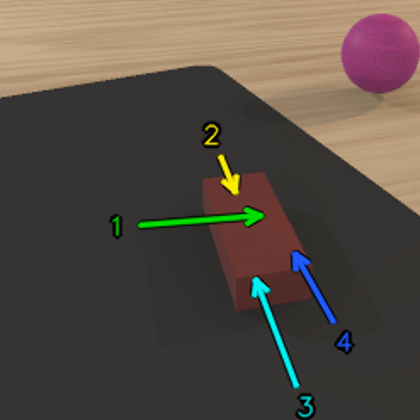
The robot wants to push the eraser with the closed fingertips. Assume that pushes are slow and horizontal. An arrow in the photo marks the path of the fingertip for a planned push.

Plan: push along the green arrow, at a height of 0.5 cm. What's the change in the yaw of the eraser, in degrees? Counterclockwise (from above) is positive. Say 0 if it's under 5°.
-48
